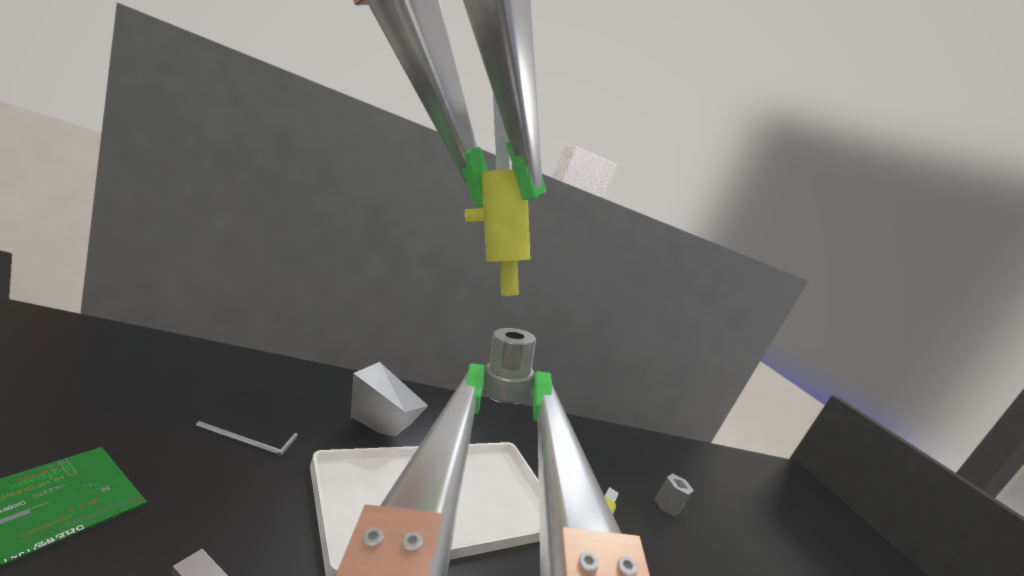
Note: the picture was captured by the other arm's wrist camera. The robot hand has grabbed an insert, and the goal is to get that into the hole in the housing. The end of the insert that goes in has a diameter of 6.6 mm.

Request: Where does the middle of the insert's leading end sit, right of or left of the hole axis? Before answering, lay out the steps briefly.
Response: Tip at [510, 294], hole at [514, 335]
Gap along the axis ≈ 15.7 mm
Pushed straight in, it lands at [504, 334]
Its miss has a component of 10.0 px left
Scale that way ≈ 2.63 px/mm
Offset = 10.0 / 2.63 = 3.8 mm
So: Left
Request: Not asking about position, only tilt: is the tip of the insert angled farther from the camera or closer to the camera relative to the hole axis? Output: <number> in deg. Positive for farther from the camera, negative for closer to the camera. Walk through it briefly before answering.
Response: If it were straight, the insert would be seen about 75° from end-on
It's seen about 84° from end-on
Its back end leans 84 - 75 = 9° farther from the camera, so its tip points closer to the camera
So: -9
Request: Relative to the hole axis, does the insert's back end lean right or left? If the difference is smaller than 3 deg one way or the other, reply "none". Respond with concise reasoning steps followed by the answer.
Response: Tip at [510, 294]
50 mm back along its center line: [503, 157]
If it were straight, that would be at [528, 155]
The difference has a component of 25.3 px left
At about 2.84 px/mm, that's 25.3 / 2.84 = 8.9 mm
Its back end leans asin(8.9 / 50) = 10° that way, so its tip points right
So: Left
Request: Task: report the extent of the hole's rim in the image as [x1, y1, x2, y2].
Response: [504, 331, 524, 339]
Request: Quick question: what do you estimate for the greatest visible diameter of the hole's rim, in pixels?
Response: 20
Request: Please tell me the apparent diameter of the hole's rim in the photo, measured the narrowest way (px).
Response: 7
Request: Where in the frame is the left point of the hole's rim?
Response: [505, 334]
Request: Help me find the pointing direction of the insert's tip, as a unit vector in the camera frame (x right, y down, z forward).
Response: [0.05, 0.99, 0.10]
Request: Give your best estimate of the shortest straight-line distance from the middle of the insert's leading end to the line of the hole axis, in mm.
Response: 3.8
